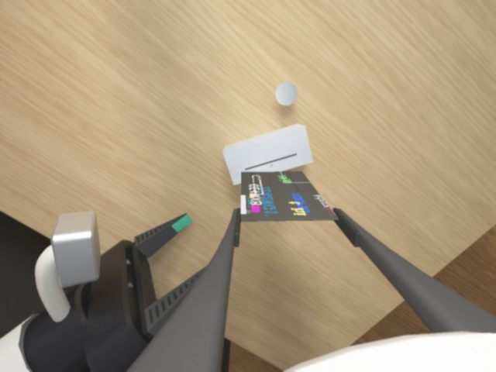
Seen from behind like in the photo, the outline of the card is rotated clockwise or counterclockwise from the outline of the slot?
clockwise
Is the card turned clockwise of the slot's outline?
Yes.
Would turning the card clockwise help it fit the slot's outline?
No.
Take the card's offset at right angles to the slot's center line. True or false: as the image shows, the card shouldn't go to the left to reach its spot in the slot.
True
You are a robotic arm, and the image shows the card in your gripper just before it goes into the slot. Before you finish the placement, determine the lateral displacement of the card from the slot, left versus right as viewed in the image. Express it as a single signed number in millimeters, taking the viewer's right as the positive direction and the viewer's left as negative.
-2.7 mm
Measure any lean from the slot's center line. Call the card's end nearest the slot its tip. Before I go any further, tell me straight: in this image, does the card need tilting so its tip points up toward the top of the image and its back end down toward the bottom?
No
